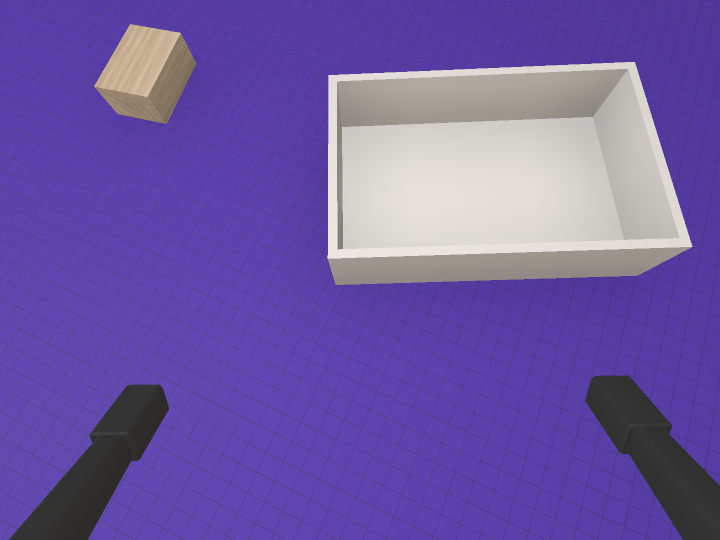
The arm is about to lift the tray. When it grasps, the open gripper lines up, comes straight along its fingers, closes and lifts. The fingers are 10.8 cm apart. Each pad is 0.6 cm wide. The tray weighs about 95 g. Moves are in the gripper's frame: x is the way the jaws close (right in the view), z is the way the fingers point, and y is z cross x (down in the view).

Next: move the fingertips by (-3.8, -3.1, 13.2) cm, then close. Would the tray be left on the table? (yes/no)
no

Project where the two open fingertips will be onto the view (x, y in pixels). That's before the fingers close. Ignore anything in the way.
(191, 172) and (399, 165)

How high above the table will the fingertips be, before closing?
1.2 cm

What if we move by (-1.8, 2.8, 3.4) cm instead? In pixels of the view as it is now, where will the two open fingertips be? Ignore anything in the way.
(177, 389) and (475, 383)

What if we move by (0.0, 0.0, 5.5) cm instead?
(229, 293) and (516, 286)
